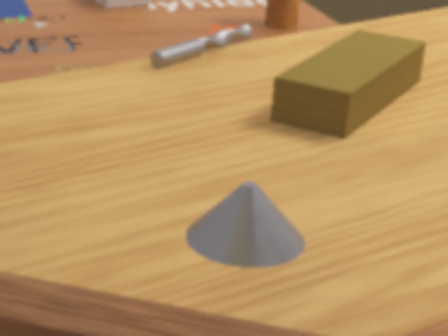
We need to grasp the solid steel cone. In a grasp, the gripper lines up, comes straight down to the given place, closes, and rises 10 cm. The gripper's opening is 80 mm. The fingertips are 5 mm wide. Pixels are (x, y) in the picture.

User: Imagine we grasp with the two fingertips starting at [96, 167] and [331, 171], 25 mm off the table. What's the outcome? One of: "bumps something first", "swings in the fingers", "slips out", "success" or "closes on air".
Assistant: closes on air
